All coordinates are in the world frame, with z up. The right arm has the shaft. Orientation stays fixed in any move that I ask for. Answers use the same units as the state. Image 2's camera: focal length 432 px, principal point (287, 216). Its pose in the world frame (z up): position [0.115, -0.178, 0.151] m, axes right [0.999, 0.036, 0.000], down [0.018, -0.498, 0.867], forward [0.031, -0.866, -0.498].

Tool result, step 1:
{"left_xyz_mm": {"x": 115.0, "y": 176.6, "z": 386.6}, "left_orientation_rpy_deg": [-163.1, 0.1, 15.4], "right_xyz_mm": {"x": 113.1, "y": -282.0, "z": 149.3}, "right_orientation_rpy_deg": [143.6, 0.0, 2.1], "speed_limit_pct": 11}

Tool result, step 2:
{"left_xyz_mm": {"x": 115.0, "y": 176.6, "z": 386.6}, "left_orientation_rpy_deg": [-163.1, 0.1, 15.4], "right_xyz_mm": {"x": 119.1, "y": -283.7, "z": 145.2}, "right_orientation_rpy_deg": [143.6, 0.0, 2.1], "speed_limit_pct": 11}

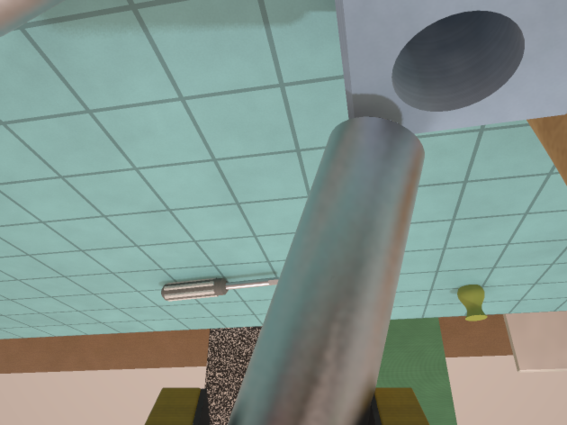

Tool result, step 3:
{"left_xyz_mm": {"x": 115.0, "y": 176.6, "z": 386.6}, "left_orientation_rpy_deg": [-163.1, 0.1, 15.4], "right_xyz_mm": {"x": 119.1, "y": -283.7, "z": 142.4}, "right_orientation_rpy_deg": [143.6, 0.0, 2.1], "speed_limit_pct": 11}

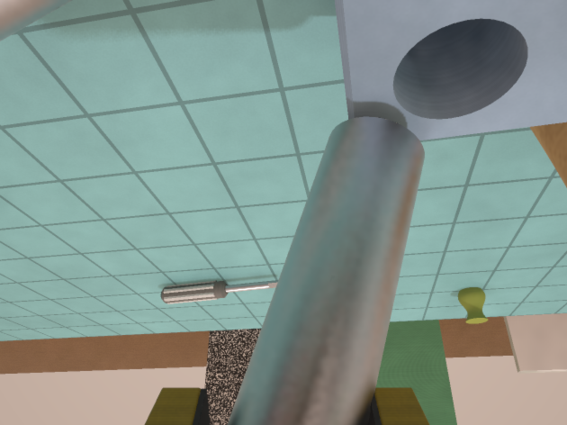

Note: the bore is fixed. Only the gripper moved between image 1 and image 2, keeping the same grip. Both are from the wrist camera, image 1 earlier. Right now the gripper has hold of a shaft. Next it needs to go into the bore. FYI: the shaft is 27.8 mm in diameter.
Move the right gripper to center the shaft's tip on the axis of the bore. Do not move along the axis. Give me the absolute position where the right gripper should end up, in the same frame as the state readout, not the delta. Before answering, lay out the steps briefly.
Now at {"x": 119.1, "y": -283.7, "z": 142.4}
Move by {"x": 15.7, "y": 23.5, "z": 0.0}
x: 119.1 + 15.7 = 134.8
y: -283.7 + 23.5 = -260.2
z: 142.4 + 0.0 = 142.4
Final answer: {"x": 134.8, "y": -260.2, "z": 142.4}
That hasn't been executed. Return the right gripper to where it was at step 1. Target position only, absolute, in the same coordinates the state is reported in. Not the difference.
{"x": 113.1, "y": -282.0, "z": 149.3}
